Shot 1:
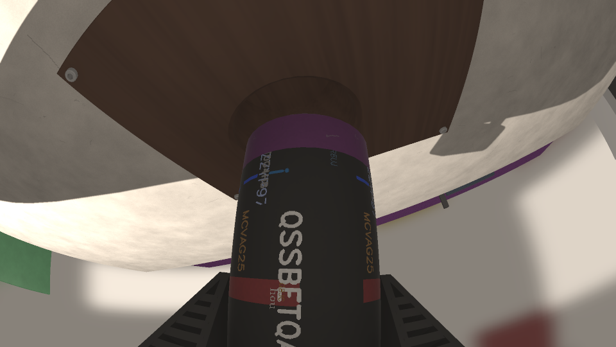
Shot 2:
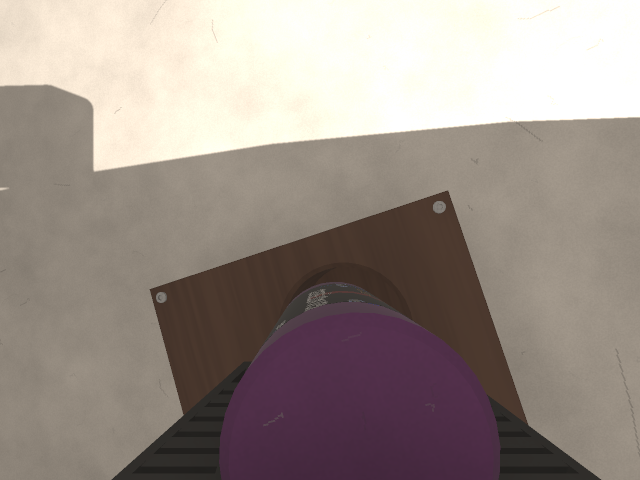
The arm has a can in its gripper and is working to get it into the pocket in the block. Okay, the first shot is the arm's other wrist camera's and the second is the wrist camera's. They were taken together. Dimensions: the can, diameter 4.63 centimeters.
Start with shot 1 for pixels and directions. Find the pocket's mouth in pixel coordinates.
[297, 131]

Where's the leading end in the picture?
[306, 150]

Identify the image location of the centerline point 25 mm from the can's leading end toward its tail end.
[305, 212]

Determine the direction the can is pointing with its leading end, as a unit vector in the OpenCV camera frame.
[0.01, -0.89, 0.45]

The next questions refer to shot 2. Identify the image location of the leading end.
[335, 340]

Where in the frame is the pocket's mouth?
[343, 330]

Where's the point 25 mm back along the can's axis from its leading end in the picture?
[338, 355]

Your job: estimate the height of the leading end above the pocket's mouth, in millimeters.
11.5

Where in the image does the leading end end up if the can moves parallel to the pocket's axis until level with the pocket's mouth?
[339, 334]

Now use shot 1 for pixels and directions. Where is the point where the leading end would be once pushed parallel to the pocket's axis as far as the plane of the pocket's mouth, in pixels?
[301, 128]

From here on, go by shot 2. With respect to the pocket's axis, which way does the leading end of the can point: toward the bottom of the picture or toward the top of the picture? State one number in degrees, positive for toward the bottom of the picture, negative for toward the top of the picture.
1

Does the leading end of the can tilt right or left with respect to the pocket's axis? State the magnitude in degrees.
12 deg left

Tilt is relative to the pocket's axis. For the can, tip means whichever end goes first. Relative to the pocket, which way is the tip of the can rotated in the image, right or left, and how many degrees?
Left, 12 degrees

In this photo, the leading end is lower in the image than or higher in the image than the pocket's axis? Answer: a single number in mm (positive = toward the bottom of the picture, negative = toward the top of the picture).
1.6

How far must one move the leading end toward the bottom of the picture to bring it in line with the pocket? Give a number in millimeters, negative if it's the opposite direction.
-1.6
